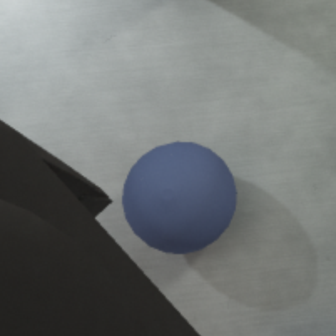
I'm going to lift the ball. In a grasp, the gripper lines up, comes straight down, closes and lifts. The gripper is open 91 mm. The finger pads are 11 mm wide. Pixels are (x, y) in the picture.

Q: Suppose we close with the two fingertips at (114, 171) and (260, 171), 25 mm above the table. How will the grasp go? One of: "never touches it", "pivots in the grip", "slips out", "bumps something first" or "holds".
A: holds
